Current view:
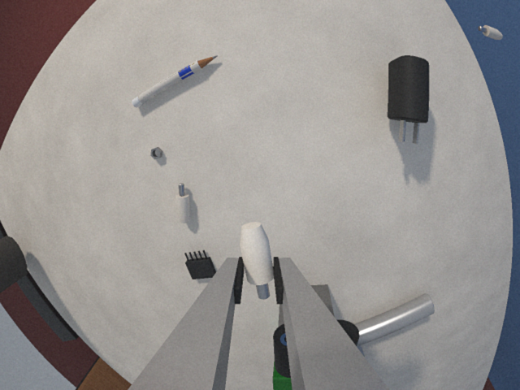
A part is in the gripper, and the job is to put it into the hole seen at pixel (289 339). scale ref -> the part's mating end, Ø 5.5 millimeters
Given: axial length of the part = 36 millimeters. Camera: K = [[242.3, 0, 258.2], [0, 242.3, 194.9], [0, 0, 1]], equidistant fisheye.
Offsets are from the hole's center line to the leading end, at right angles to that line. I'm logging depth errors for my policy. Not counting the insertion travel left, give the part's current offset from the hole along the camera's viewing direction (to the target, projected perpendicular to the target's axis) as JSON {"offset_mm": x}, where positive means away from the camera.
{"offset_mm": 3.3}
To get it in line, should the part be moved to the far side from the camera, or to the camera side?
To the camera side, 3.3 mm.
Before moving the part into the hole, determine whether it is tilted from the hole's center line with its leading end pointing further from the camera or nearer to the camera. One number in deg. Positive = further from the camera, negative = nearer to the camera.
-4
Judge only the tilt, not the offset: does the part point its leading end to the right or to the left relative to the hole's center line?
right
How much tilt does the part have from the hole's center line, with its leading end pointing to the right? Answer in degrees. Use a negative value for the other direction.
+5
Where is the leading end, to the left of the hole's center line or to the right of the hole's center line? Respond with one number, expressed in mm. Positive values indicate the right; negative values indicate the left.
-11.6
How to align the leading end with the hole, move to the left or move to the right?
right
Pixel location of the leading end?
(264, 297)
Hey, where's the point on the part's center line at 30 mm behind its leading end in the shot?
(253, 238)
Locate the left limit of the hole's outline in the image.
(284, 339)
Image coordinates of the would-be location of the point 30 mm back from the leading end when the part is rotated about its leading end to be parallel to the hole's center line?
(259, 239)
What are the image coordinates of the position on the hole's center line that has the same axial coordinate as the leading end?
(290, 300)
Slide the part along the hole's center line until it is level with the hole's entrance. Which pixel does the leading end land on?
(267, 335)
